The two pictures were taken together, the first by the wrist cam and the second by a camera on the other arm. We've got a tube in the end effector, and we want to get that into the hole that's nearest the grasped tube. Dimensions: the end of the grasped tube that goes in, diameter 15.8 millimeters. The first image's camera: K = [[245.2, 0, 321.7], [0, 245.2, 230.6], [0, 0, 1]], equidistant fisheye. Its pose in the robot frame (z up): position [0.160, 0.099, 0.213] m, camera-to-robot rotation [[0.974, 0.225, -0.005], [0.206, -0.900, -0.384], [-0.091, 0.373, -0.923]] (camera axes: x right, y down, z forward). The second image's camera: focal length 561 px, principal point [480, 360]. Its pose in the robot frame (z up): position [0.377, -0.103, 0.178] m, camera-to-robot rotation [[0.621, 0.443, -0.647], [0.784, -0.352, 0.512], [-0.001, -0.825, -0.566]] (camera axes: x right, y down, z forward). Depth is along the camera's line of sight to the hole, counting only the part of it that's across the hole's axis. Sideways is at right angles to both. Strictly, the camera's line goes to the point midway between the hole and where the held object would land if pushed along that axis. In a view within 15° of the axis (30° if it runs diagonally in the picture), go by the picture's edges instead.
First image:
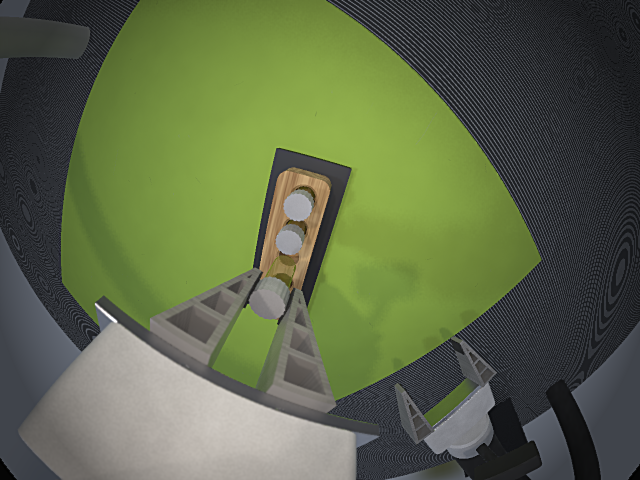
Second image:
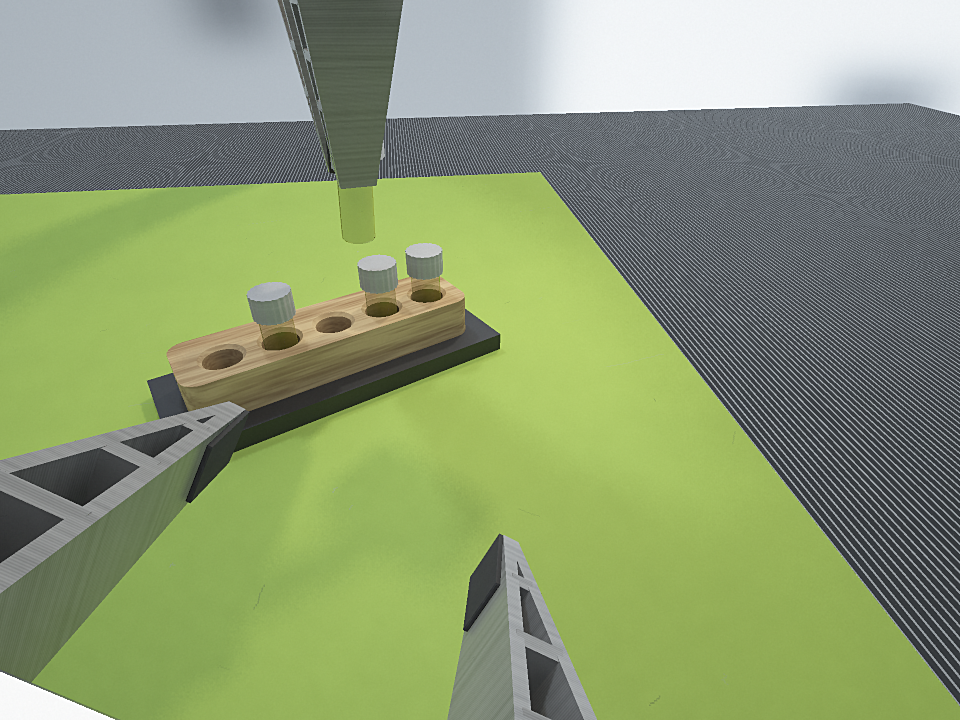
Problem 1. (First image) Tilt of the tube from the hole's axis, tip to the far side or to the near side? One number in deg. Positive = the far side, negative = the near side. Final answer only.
3
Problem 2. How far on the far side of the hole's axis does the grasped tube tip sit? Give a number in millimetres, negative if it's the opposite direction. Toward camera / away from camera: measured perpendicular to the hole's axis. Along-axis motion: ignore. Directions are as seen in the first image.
-18.7
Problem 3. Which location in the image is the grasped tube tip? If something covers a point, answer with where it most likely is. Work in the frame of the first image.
[284, 265]
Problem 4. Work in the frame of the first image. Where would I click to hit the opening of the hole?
[288, 258]
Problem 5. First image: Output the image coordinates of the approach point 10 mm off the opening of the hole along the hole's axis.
[285, 263]
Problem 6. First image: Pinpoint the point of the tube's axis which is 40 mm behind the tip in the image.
[269, 298]
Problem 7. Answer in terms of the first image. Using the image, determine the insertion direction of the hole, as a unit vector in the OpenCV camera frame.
[0.09, -0.37, 0.92]
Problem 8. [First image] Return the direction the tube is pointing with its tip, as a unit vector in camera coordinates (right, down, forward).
[0.07, -0.32, 0.94]
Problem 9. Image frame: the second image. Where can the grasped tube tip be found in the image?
[358, 238]
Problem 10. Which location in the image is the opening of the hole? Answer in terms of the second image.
[333, 322]
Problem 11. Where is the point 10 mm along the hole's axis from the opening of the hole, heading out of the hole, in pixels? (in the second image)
[330, 304]
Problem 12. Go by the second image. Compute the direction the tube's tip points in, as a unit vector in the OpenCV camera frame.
[-0.05, 0.84, 0.54]
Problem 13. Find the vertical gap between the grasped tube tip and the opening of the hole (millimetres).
41.7 mm
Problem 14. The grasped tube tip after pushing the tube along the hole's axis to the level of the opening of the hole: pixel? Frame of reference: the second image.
[368, 313]
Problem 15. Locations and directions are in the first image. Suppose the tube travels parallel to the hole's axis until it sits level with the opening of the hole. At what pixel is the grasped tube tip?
[296, 240]
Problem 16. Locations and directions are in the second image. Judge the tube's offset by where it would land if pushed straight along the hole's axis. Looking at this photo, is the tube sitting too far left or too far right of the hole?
It's sitting too far right.
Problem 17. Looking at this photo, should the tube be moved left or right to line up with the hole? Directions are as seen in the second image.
It should be moved left.
